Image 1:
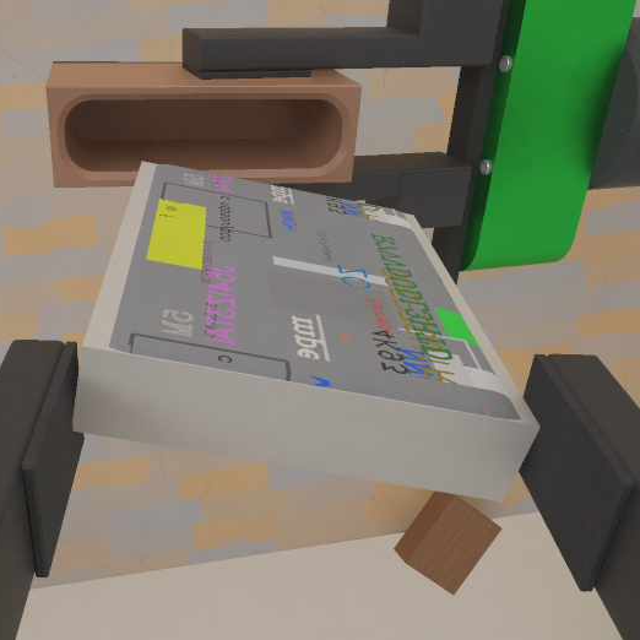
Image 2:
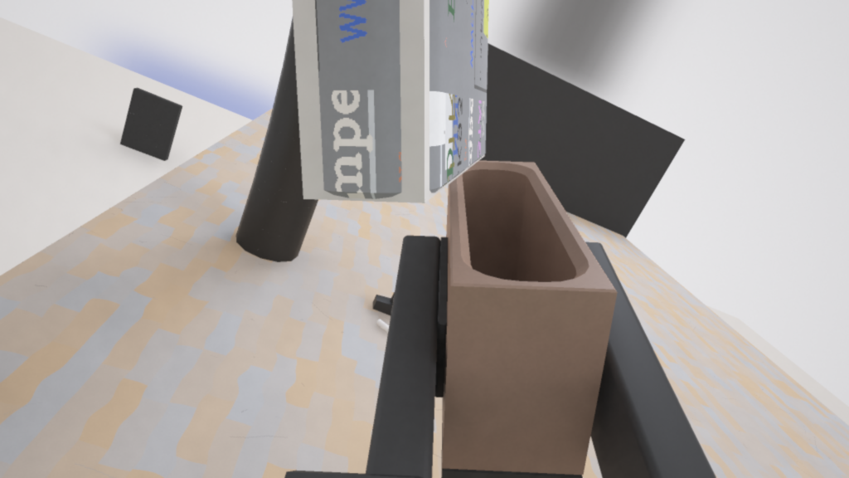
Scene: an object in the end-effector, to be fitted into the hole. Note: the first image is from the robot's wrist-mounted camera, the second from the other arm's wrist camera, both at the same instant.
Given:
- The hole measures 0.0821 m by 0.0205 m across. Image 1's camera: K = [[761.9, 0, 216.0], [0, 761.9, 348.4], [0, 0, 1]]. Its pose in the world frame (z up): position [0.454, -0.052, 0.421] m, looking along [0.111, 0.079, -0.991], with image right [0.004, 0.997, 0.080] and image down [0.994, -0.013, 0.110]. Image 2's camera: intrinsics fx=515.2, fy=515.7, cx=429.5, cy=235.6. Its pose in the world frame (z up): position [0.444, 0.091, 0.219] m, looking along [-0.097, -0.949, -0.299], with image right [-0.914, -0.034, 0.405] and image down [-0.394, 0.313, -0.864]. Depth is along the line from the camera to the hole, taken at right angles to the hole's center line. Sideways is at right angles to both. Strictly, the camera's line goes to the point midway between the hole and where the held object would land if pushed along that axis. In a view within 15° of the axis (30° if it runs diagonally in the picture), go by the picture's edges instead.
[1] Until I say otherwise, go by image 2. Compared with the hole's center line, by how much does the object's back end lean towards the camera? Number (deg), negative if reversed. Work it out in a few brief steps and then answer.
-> If it were straight, the object would be seen about 75° from end-on
It's seen about 84° from end-on
Its back end leans 84 - 75 = 9° away from the camera, so its leading end points towards the camera
So: -9
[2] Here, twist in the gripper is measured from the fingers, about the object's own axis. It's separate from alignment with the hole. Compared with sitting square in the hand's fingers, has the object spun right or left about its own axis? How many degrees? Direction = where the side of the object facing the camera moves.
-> left, 10°
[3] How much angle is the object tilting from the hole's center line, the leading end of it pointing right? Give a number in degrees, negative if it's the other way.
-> 2
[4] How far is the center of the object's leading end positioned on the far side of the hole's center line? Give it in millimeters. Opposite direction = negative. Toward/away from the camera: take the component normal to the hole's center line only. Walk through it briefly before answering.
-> Image 2: leading end at (423, 170), hole at (506, 203)
Image 1: leading end at (274, 217), hole at (207, 137)
Let g be the gap along the axis, d the offset away from image 2's camera, and s the offset to the right in image 2
s ≈ -19.5 mm
In image 2 it looks 5.6 mm out along the axis: 0.95 g + 0.31 d + 0.02 s = 5.6
In image 1 it looks 5.4 mm across the axis (right is positive): -0.83 d + 0.56 s = 5.4
Solving: g = 12.7 mm, d = -19.7 mm
So: -19.7
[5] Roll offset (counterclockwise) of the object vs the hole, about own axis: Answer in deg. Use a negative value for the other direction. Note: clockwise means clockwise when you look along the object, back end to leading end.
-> -10
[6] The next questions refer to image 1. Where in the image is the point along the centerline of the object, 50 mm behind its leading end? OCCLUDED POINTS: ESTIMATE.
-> (286, 292)
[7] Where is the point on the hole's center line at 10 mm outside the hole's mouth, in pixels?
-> (212, 145)
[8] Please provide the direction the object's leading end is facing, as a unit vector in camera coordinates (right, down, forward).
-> [0.01, -0.51, 0.86]
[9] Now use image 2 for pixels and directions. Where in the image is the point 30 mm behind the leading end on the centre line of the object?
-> (423, 18)
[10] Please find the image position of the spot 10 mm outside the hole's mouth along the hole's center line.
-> (509, 165)
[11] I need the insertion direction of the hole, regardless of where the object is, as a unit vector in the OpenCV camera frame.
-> [-0.03, 0.93, 0.38]
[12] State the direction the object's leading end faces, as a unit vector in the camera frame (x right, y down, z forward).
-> [0.00, 0.97, 0.23]
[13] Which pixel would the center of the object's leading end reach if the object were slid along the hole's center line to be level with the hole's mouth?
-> (422, 226)
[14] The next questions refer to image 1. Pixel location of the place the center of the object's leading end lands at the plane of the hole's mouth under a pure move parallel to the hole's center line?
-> (265, 203)
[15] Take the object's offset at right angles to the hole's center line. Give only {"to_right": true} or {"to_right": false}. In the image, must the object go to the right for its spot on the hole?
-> {"to_right": false}
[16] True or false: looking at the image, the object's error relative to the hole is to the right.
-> True
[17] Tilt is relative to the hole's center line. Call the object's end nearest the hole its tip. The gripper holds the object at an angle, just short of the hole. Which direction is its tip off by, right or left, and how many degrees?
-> Right, 8 degrees
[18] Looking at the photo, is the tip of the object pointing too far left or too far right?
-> It's pointing too far right.
